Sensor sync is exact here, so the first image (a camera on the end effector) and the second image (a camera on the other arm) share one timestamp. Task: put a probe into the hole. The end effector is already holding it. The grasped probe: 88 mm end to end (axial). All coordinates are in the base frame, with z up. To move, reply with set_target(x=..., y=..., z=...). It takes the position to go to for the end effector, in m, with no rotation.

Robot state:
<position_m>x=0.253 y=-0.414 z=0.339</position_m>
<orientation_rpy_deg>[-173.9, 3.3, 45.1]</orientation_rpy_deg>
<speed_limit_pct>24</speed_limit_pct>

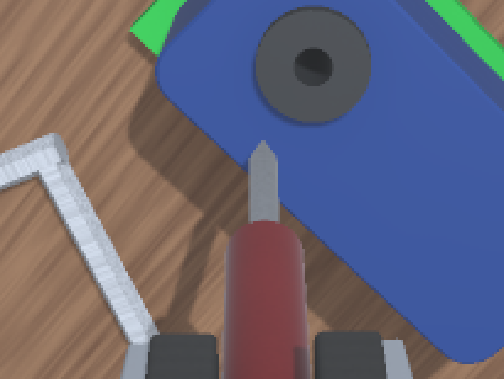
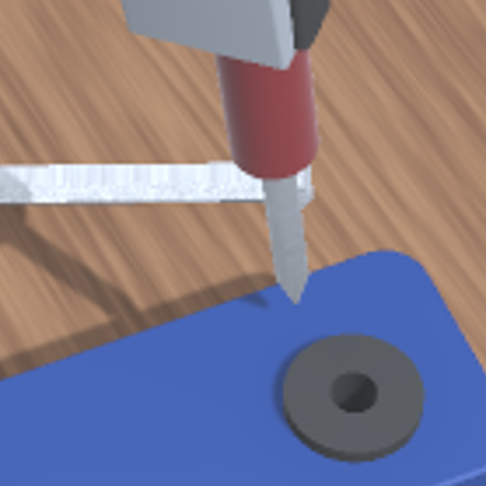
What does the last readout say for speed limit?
24%
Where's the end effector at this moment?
x=0.253 y=-0.414 z=0.339
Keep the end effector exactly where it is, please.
set_target(x=0.253, y=-0.414, z=0.339)
